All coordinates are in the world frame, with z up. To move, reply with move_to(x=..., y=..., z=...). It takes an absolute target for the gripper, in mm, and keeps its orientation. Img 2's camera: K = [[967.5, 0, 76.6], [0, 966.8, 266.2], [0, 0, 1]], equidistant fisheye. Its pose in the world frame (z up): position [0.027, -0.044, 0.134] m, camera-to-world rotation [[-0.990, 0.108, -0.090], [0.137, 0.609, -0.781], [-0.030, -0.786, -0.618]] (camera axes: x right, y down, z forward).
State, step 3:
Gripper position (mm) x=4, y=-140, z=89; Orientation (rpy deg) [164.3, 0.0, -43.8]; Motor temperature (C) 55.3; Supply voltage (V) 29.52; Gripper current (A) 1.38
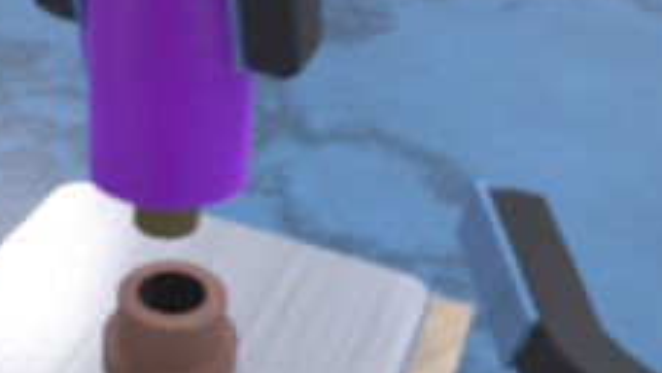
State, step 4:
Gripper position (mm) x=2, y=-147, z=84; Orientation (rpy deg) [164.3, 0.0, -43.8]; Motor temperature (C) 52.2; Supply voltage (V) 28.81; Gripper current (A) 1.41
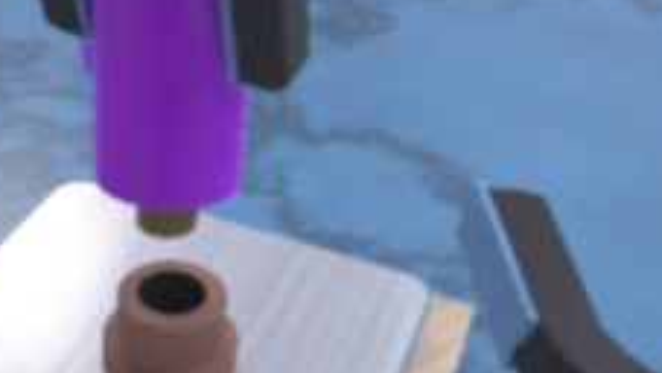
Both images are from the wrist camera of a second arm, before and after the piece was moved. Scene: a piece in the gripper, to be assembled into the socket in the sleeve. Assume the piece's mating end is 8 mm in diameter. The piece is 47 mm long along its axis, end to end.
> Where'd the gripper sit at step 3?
x=4, y=-140, z=89
